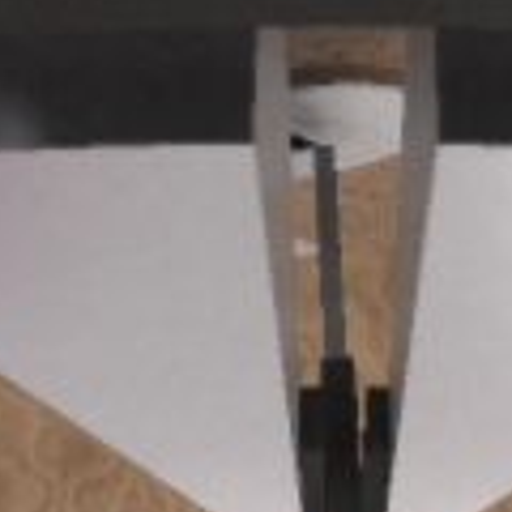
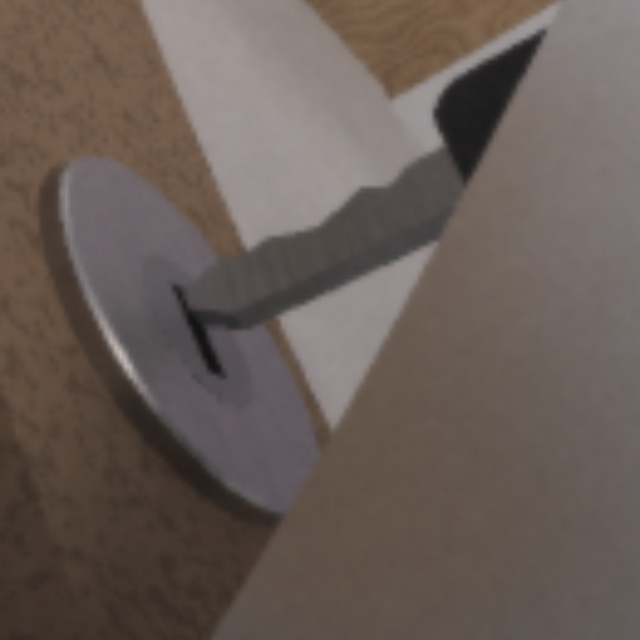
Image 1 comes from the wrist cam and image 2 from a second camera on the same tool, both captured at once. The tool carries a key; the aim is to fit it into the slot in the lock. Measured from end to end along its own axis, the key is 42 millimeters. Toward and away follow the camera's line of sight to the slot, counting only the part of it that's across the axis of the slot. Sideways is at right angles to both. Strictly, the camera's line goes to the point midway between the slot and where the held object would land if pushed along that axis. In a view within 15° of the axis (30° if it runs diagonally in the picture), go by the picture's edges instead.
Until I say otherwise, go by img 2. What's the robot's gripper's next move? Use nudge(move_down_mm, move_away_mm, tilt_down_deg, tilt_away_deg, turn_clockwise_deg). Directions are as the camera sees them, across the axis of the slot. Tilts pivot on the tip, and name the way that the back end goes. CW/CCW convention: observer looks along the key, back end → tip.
nudge(1.6, 2.8, -3, -5, -27)
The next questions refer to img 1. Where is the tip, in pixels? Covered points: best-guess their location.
(322, 148)
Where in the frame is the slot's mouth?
(290, 140)
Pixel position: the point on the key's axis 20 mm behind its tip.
(334, 349)
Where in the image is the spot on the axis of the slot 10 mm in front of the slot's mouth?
(305, 237)
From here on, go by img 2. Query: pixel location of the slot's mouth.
(197, 330)
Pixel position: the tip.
(193, 308)
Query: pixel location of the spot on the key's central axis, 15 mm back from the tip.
(384, 219)
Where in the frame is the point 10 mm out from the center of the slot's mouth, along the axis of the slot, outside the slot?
(316, 270)
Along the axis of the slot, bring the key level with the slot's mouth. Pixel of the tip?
(174, 317)
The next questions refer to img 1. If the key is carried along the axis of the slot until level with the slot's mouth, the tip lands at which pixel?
(320, 133)
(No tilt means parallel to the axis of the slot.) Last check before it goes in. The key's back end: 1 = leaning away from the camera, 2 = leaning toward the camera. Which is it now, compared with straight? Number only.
1
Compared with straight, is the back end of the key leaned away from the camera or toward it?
Away from the camera
